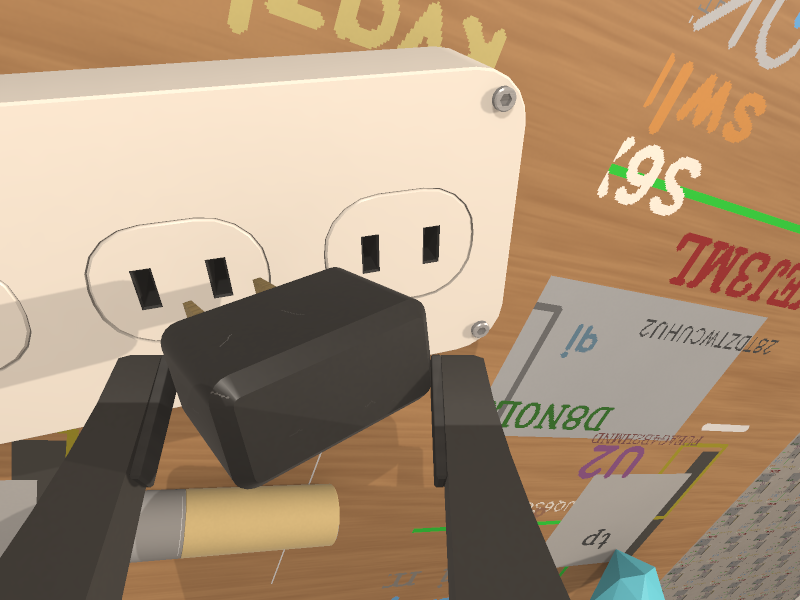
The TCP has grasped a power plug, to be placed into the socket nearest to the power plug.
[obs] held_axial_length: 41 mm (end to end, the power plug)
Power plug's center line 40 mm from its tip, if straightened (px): (240, 486)
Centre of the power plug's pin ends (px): (226, 305)

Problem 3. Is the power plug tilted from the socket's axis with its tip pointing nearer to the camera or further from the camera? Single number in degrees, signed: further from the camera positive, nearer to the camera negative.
16

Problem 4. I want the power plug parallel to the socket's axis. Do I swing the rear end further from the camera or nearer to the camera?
Further
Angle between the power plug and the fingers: 50°
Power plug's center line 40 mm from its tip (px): (342, 392)

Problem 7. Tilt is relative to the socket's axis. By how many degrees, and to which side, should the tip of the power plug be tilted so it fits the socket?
17° to the right

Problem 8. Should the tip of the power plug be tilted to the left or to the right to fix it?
The tip should be tilted to the right.
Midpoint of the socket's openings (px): (183, 283)

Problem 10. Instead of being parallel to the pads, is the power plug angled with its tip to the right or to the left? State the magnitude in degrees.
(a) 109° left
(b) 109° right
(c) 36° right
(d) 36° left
d

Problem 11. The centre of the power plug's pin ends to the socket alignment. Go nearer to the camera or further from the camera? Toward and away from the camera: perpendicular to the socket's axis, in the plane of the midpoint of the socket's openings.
Nearer

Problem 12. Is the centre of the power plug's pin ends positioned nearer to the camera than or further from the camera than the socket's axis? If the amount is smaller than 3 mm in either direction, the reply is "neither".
neither
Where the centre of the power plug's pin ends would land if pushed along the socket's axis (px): (225, 287)
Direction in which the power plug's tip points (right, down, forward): [-0.59, -0.27, 0.76]
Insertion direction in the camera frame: [-0.29, -0.55, 0.78]
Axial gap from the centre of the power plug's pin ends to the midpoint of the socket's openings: 6.1 mm
